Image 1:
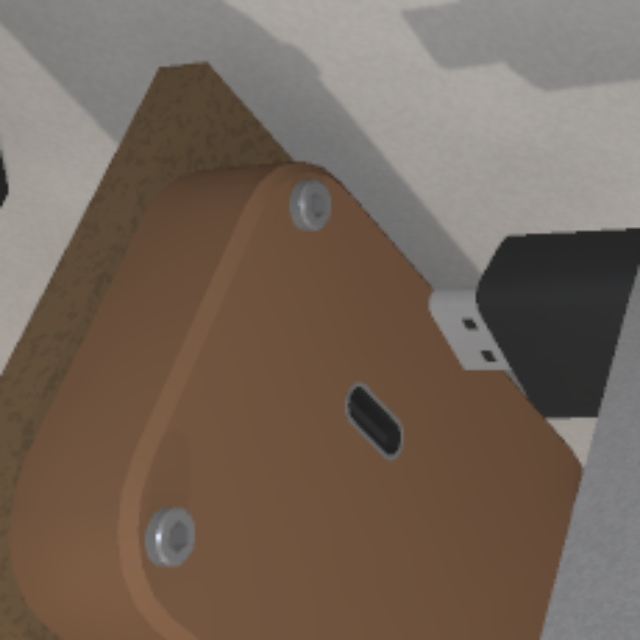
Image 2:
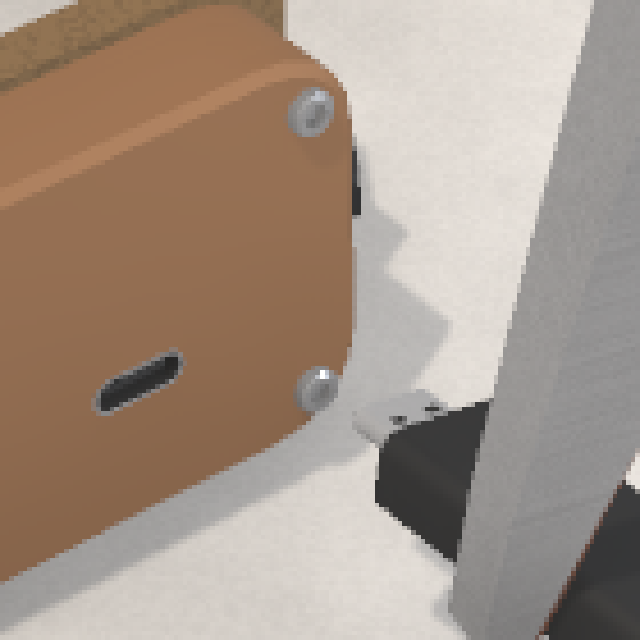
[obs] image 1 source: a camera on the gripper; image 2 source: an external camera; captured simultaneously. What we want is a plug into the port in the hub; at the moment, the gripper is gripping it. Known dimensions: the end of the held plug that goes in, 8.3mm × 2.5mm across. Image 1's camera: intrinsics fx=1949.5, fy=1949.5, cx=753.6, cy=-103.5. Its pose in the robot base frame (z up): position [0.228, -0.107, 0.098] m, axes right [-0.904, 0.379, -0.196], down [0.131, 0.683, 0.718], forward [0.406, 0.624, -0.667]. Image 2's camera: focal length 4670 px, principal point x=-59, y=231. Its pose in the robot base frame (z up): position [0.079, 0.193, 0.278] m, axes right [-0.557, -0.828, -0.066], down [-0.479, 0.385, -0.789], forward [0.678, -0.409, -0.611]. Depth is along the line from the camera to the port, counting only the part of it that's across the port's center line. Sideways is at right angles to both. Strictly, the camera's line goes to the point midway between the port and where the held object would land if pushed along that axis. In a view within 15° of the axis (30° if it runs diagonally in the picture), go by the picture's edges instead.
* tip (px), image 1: x=451, y=329
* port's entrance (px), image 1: x=374, y=421
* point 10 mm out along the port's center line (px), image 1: x=469, y=419
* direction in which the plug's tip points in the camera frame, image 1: [-0.89, 0.12, 0.43]
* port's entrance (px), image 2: x=138, y=382
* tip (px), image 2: x=388, y=408
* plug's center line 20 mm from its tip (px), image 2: x=543, y=525
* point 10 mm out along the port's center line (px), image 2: x=208, y=441
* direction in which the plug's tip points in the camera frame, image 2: [-0.57, -0.45, 0.69]
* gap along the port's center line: 16.3 mm
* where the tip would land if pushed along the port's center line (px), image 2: x=272, y=313
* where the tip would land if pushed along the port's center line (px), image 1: x=288, y=337
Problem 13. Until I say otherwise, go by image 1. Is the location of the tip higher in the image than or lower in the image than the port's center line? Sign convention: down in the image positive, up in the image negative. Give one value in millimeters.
-7.3
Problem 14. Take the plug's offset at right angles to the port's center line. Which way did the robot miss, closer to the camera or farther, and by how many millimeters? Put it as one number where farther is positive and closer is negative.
-12.3 mm
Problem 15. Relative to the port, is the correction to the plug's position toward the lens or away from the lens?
Away from the lens
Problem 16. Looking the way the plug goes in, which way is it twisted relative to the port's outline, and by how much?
Clockwise, 11°
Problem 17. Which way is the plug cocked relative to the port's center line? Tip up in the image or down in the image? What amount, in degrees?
1° up
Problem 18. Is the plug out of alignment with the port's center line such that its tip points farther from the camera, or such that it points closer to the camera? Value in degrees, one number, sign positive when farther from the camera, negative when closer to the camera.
+1
